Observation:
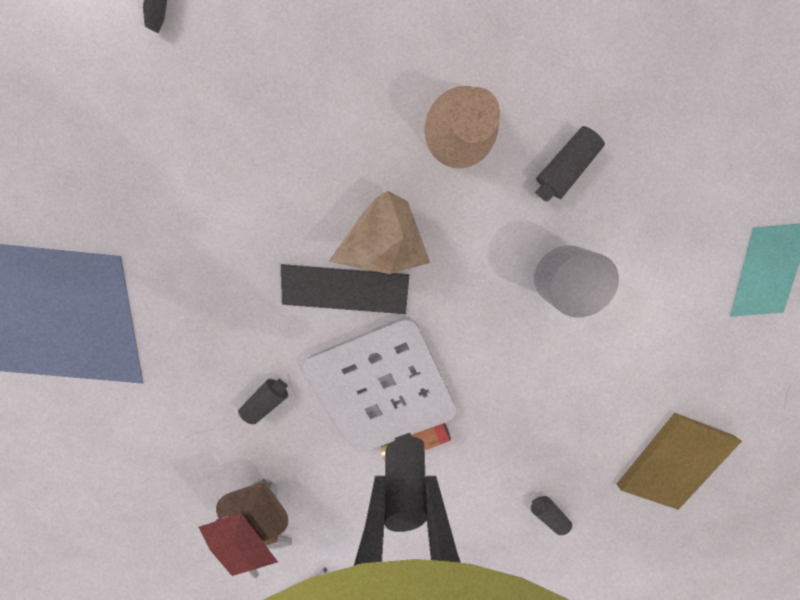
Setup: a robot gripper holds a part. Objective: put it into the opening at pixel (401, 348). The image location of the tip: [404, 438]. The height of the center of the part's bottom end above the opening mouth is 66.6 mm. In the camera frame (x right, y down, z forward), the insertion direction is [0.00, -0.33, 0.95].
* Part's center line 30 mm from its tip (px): [405, 499]
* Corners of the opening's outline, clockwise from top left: [393, 347], [406, 342], [410, 349], [397, 354]
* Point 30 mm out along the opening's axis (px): [402, 373]
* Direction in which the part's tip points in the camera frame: [0.00, -0.40, 0.92]
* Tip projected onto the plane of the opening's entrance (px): [403, 365]
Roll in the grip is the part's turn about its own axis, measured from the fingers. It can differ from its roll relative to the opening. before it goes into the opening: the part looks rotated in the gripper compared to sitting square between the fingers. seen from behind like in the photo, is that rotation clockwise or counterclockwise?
counterclockwise
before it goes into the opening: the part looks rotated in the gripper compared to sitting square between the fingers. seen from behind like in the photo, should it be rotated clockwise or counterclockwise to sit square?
clockwise
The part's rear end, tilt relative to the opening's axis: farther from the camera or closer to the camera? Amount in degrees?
Farther, 4°
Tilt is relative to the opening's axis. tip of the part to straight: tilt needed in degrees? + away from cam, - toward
+4°
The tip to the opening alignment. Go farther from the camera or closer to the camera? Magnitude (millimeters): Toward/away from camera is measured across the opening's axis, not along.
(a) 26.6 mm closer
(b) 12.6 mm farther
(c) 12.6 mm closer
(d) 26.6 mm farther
c
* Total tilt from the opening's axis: 4°
